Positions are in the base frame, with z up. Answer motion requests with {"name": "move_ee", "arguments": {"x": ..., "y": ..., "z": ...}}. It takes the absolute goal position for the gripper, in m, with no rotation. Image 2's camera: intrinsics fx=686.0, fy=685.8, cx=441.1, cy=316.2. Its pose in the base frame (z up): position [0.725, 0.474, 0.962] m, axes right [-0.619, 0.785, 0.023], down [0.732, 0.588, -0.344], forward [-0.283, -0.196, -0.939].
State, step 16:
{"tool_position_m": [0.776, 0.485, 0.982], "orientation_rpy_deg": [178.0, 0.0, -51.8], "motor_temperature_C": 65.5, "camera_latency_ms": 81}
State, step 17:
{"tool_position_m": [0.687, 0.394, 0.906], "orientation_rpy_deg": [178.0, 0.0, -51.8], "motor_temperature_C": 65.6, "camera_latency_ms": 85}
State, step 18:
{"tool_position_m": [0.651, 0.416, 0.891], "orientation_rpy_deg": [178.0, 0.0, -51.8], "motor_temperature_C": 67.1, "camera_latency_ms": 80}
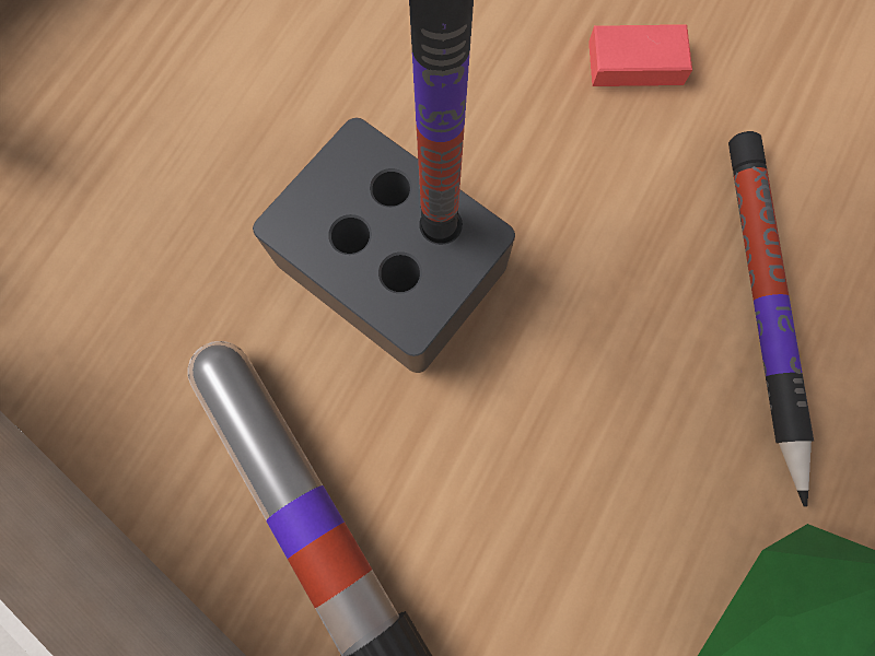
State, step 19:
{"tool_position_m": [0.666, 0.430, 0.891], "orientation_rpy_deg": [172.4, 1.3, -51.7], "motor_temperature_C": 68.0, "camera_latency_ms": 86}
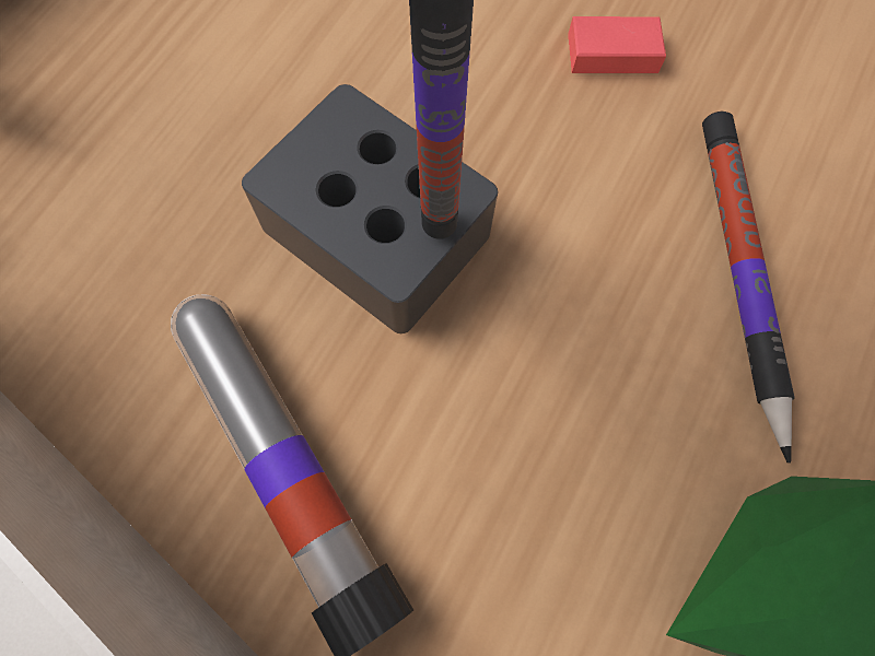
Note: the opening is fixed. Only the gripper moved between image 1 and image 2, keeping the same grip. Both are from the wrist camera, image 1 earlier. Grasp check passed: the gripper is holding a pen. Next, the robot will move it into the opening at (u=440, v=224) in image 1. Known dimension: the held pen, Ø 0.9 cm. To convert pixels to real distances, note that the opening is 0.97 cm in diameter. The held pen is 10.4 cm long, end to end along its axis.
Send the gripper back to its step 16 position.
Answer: {"name": "move_ee", "arguments": {"x": 0.776, "y": 0.485, "z": 0.982}}
